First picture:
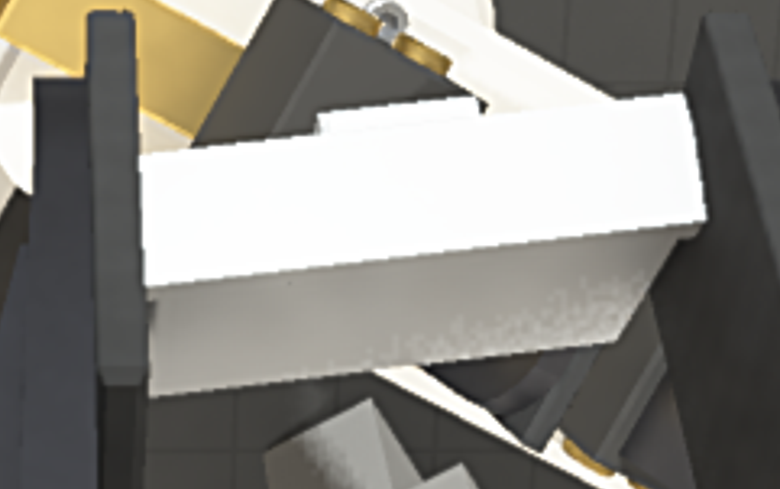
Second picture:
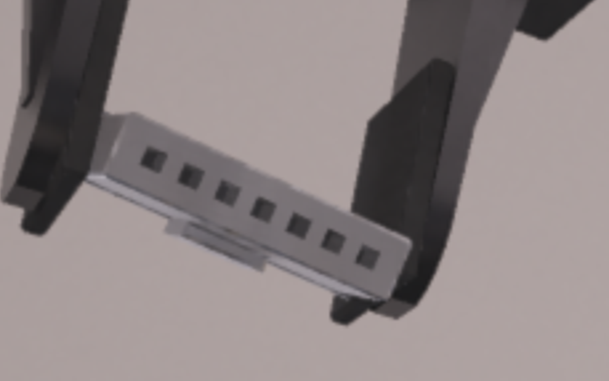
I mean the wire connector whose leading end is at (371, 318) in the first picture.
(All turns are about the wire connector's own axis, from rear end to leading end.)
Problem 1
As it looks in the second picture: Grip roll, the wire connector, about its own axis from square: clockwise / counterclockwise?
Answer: clockwise
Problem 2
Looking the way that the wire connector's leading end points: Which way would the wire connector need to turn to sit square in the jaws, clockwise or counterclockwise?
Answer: clockwise
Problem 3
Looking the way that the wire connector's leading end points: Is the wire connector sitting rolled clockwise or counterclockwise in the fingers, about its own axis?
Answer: counterclockwise
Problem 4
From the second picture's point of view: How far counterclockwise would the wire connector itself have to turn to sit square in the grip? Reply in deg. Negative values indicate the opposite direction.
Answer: 7
